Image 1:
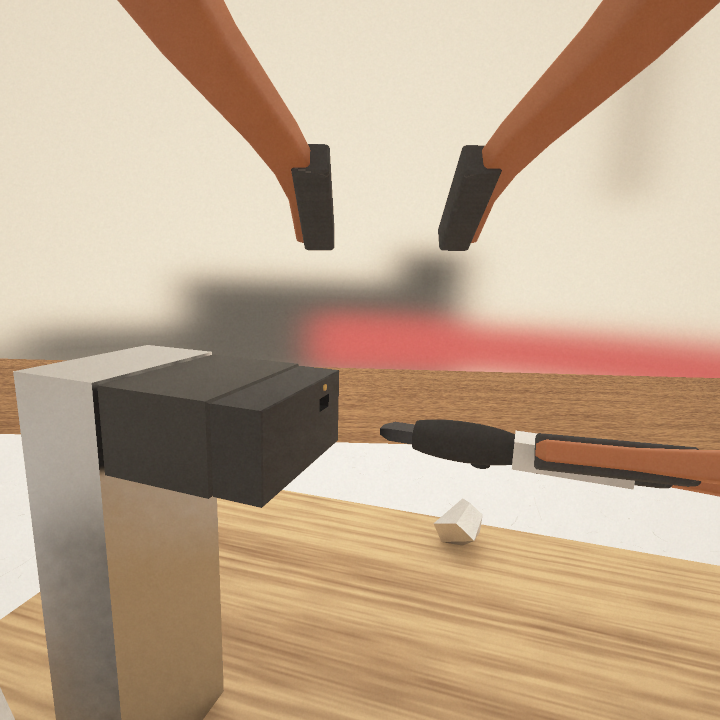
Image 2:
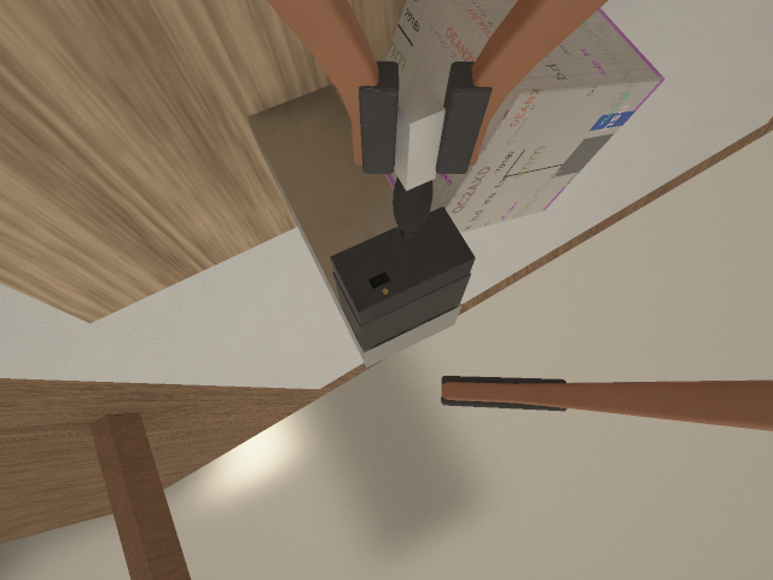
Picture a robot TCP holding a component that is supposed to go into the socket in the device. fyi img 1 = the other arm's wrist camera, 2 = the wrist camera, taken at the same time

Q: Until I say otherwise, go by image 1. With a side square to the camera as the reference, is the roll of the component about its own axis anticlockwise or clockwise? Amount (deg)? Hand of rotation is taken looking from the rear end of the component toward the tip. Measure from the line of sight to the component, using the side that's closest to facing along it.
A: 21 degrees anticlockwise

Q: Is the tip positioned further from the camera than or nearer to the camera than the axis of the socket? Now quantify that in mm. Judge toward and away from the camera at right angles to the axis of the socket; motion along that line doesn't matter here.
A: 10.9 mm nearer

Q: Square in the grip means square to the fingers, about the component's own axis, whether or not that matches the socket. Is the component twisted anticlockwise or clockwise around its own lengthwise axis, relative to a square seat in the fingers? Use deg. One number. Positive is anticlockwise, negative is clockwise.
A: 26

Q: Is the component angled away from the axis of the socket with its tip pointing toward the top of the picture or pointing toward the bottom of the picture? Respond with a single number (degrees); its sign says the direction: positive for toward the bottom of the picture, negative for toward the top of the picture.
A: 0
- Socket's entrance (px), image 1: [324, 402]
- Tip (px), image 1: [381, 429]
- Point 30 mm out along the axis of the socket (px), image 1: [421, 415]
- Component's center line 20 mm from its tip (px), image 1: [458, 441]
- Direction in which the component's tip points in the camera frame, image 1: [-0.94, -0.10, 0.33]
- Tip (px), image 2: [409, 235]
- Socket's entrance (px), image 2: [379, 280]
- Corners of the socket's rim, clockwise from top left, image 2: [368, 279], [385, 271], [390, 280], [373, 288]
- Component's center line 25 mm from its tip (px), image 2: [413, 192]
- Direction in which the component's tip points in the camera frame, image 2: [0.01, 0.37, 0.93]
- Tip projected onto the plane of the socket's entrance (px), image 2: [407, 263]
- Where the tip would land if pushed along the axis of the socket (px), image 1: [306, 418]
